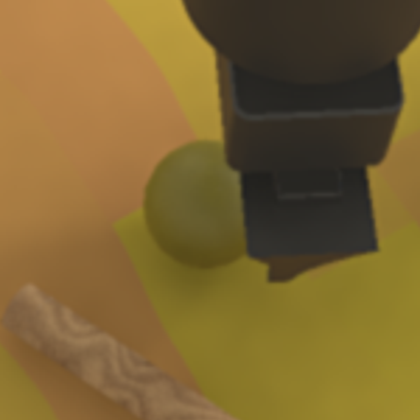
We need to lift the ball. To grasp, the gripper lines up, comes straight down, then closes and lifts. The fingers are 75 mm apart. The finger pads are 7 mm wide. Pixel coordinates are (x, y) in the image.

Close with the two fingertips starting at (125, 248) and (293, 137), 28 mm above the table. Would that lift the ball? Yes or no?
Yes
